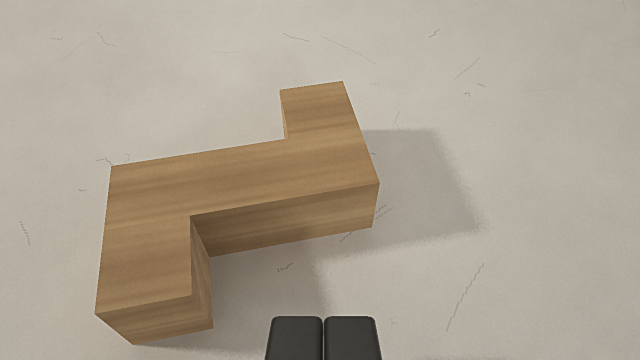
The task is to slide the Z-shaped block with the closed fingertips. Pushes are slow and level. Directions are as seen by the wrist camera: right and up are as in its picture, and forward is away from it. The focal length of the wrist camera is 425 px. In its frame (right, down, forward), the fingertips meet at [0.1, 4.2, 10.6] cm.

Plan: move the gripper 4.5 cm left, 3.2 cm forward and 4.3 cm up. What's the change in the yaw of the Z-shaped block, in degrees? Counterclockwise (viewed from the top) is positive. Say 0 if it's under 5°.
-24
